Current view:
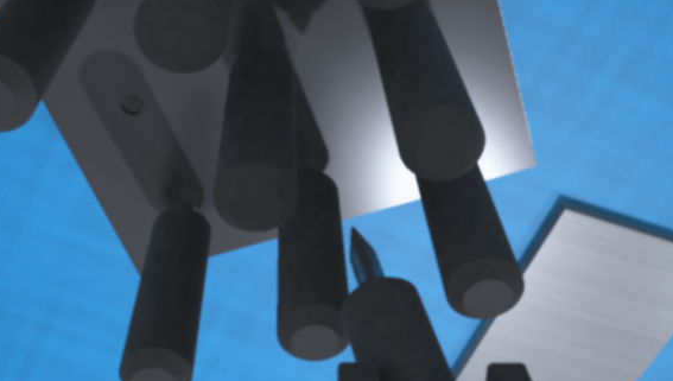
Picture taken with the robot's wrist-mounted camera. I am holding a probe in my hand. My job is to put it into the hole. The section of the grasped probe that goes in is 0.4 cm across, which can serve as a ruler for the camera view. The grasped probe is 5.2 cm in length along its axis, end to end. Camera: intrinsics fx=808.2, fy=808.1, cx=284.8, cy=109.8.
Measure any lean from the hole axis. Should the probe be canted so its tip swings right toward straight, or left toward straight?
Right
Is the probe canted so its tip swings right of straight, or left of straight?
Left
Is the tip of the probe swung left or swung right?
It's swung left.
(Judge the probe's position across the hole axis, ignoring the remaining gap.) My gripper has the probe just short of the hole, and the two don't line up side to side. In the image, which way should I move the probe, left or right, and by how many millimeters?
Left, 37.6 mm
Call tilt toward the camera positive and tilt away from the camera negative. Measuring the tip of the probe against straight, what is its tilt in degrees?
+5.0°
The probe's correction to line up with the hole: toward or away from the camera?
Toward
